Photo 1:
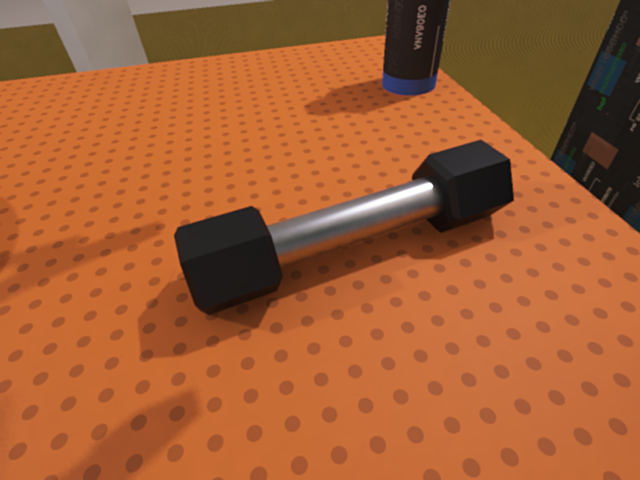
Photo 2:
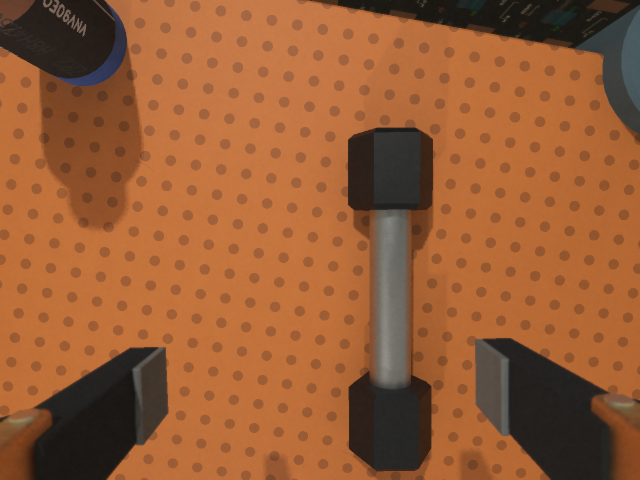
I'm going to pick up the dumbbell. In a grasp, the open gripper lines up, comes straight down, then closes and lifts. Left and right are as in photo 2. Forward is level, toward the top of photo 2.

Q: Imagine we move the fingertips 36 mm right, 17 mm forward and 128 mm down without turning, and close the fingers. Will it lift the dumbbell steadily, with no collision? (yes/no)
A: yes

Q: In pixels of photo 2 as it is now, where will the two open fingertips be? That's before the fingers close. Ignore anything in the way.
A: (302, 271) and (458, 268)

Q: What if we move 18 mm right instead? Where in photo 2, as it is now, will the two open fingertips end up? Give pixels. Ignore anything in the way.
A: (226, 379) and (533, 371)

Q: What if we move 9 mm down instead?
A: (177, 369) and (464, 361)

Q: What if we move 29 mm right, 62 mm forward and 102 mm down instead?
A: (285, 193) and (461, 188)

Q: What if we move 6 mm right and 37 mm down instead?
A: (215, 345) and (456, 338)

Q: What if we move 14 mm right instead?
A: (215, 379) and (522, 371)

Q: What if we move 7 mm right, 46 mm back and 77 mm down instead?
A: (237, 415) and (429, 410)

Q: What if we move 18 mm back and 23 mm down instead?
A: (190, 405) and (450, 398)

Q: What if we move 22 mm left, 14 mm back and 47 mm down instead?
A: (153, 371) and (379, 365)
